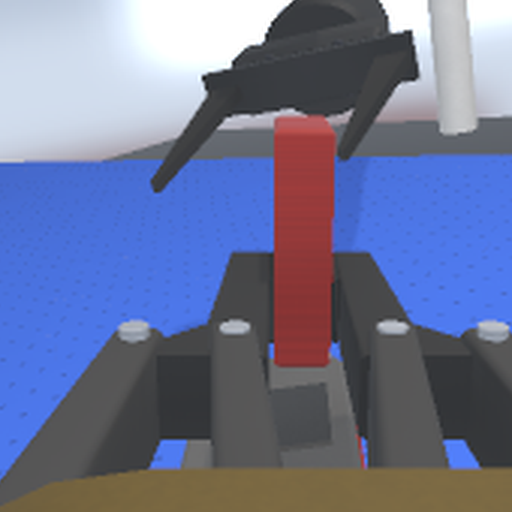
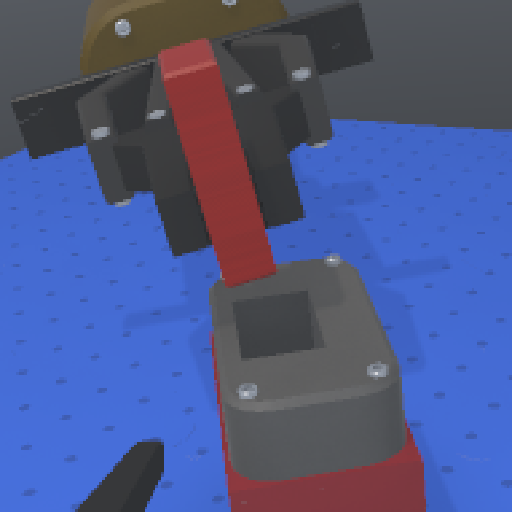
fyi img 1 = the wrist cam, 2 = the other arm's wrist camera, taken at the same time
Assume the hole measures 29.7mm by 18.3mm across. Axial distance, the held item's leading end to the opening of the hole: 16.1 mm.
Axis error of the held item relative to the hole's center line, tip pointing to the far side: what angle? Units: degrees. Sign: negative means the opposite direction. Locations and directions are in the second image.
1

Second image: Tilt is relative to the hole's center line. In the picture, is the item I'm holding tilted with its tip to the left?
No
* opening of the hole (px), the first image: [288, 416]
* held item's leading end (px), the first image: [300, 347]
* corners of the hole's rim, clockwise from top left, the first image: [251, 392], [326, 382], [332, 445], [244, 456]
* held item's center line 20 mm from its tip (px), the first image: [301, 258]
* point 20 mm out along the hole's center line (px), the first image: [274, 334]
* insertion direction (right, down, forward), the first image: [0.15, 0.94, 0.30]
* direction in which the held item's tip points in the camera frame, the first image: [0.00, 0.96, 0.29]
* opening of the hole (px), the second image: [276, 323]
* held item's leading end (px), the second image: [247, 261]
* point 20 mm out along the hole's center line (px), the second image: [267, 241]
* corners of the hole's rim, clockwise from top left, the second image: [231, 301], [307, 290], [326, 347], [241, 360]
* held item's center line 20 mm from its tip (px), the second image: [222, 179]
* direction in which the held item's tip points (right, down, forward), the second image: [0.24, 0.91, 0.33]
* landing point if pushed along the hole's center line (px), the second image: [255, 327]
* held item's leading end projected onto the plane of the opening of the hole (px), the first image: [310, 412]
